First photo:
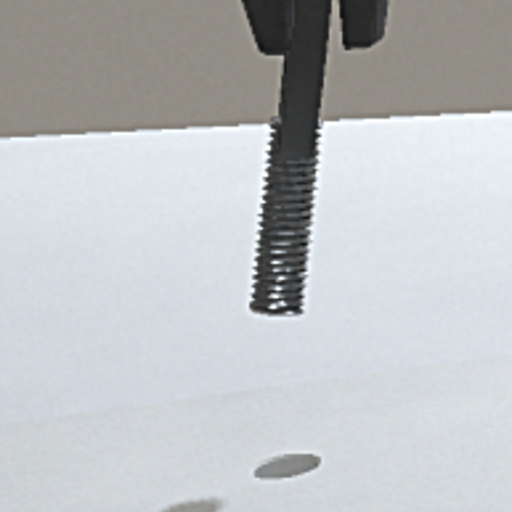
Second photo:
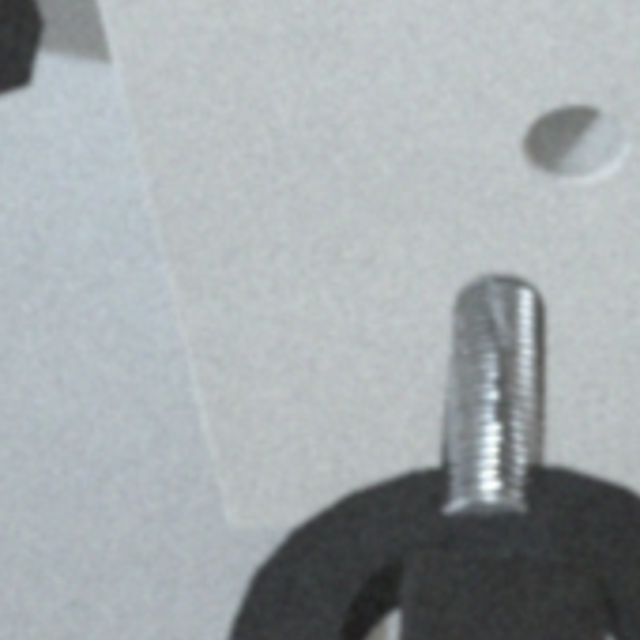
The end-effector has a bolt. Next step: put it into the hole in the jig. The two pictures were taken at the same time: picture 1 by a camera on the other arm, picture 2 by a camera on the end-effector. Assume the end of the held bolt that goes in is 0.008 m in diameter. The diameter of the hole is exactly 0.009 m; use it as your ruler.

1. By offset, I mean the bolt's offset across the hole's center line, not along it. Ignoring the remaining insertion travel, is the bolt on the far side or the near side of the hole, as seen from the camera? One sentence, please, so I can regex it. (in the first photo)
It is on the far side.
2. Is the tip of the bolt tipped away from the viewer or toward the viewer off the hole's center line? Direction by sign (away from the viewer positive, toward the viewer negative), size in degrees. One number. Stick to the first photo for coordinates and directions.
-3.1
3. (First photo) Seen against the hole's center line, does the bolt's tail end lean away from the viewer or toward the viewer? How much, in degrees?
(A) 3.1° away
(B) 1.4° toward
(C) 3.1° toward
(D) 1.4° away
A
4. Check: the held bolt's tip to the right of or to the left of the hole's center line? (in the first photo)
right
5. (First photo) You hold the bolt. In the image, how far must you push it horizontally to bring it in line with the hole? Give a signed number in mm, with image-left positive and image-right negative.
+1.0 mm
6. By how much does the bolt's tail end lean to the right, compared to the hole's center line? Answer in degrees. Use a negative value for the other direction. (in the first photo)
+11.8
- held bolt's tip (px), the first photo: (276, 312)
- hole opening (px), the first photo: (285, 465)
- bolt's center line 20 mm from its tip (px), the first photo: (291, 173)
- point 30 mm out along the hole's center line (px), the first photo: (262, 257)
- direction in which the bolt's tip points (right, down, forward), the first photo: [-0.11, 0.99, 0.02]
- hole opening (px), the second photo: (576, 145)
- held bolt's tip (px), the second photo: (500, 308)
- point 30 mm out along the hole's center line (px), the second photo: (601, 400)
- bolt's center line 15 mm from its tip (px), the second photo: (494, 423)
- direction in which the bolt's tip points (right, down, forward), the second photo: [0.05, -0.49, 0.87]
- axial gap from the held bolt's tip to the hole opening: 20.2 mm
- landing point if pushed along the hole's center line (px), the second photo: (491, 144)
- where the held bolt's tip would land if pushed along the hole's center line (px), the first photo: (290, 447)
